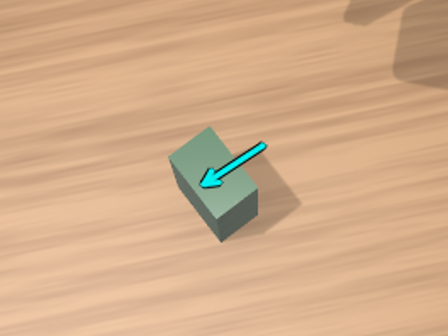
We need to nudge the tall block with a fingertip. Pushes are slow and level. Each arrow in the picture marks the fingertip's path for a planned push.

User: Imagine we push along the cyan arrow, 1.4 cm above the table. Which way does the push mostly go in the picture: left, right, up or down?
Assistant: left

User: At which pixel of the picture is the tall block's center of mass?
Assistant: (215, 187)

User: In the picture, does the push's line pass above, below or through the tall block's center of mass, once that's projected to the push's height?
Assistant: Above it

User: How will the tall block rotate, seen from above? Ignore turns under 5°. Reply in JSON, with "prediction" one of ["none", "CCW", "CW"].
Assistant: {"prediction": "CCW"}
